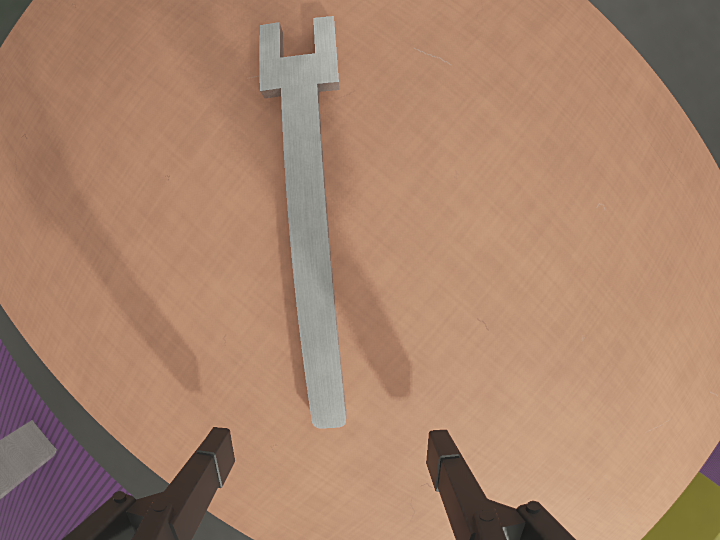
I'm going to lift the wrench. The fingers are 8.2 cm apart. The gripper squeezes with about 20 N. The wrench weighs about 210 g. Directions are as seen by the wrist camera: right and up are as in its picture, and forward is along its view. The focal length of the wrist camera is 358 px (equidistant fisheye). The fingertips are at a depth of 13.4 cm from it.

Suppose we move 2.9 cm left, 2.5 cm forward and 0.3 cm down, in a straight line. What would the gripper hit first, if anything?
The table
